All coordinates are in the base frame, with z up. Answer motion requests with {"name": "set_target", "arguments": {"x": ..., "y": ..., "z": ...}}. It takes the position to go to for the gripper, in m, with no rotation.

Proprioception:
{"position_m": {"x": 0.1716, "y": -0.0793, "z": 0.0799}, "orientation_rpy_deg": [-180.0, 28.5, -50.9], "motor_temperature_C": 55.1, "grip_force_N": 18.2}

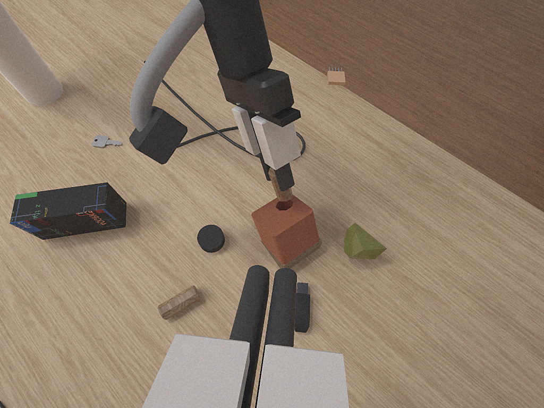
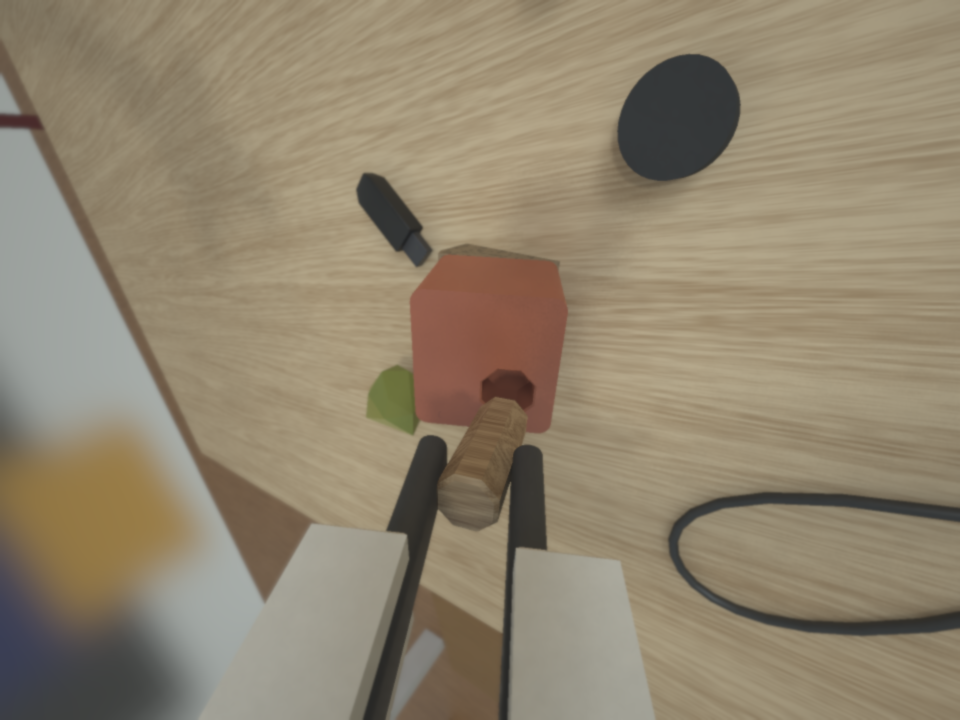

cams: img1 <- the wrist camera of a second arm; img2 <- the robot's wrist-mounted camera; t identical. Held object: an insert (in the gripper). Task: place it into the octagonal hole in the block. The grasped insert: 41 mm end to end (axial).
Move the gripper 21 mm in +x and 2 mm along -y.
{"name": "set_target", "arguments": {"x": 0.1926, "y": -0.0813, "z": 0.0799}}
